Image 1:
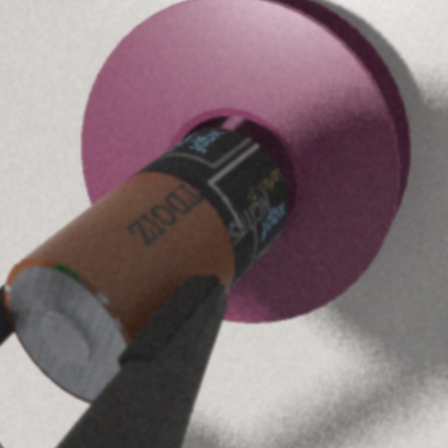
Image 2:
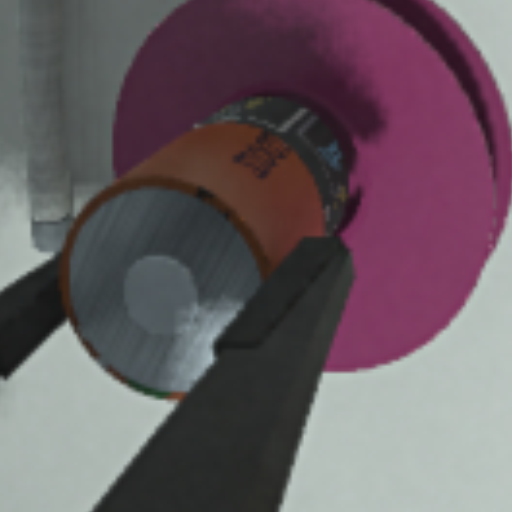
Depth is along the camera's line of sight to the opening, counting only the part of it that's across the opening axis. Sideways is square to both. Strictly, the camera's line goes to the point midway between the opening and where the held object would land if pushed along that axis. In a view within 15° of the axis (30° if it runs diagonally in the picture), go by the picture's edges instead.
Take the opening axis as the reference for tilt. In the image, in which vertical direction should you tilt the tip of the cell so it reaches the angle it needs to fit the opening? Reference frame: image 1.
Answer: Down

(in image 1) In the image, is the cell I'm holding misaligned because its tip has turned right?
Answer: Yes

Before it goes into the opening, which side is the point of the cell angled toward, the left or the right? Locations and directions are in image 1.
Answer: It's angled toward the right.

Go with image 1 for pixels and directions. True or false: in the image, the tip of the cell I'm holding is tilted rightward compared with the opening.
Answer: True

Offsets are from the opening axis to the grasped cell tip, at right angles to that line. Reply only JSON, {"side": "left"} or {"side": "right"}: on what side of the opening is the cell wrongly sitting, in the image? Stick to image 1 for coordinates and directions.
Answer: {"side": "right"}
